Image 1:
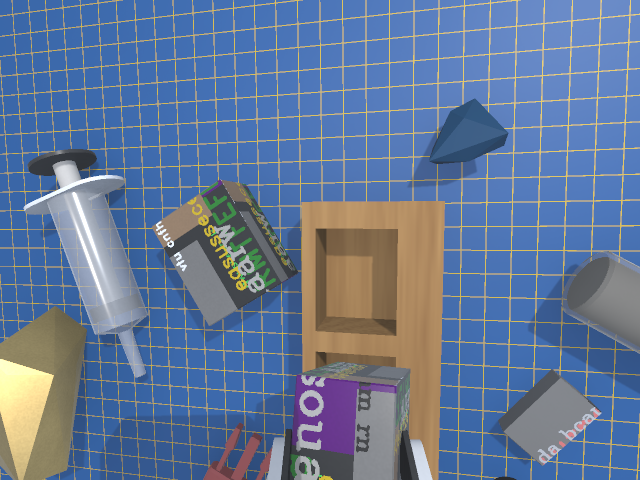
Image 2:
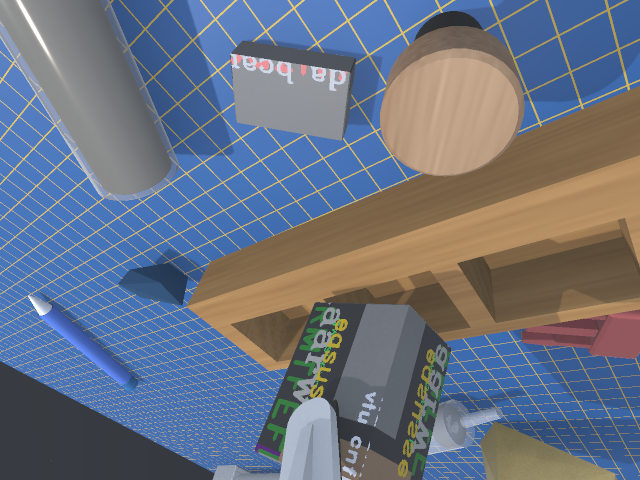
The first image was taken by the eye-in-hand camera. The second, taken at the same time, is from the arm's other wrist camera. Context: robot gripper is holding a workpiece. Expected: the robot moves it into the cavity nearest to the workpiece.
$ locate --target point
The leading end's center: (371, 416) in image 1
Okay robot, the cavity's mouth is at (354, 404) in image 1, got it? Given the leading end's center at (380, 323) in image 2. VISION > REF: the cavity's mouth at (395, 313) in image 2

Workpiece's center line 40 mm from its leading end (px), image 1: (344, 449)
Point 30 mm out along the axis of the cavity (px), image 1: (343, 452)
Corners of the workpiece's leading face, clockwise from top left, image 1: (338, 361), (410, 368), (407, 476), (332, 463)
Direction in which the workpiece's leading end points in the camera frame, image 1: [0.29, 0.19, 0.94]
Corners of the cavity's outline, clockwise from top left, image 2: (322, 299), (430, 270), (470, 327), (368, 345)
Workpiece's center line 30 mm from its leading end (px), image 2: (348, 426)
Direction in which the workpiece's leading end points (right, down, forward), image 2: [0.36, -0.81, 0.46]
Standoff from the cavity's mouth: 8.2 mm
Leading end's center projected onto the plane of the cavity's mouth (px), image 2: (383, 301)
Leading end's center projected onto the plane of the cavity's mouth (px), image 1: (372, 405)

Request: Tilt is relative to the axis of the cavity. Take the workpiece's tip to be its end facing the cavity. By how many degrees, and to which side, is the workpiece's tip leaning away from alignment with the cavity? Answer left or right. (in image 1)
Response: 8 degrees, right

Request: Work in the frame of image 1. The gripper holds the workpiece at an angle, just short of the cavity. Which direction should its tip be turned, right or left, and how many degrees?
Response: Left, 8 degrees

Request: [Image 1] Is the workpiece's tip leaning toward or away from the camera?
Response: It's leaning away from the camera.

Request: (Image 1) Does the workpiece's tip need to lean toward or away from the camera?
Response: It needs to lean toward the camera.

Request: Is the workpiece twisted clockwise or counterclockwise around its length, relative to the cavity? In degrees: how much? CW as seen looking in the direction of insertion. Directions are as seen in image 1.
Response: 0°

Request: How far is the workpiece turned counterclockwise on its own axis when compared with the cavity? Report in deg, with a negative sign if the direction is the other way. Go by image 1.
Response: 0

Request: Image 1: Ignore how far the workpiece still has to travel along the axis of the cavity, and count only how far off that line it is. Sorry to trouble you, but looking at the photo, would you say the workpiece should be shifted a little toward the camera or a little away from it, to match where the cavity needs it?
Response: away

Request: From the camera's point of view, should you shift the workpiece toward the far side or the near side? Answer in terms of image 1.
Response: The far side

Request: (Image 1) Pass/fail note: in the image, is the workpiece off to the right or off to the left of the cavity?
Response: Off to the right

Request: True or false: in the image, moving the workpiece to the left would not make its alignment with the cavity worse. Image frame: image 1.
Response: True

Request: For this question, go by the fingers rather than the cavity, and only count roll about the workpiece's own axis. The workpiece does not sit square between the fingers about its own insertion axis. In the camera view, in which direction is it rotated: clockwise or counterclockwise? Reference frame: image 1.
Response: Clockwise

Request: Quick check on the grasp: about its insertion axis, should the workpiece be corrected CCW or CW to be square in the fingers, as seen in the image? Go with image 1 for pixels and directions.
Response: CCW

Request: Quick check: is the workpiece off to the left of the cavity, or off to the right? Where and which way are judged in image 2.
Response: It's off to the left.

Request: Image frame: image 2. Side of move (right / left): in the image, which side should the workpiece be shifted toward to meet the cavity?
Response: Right
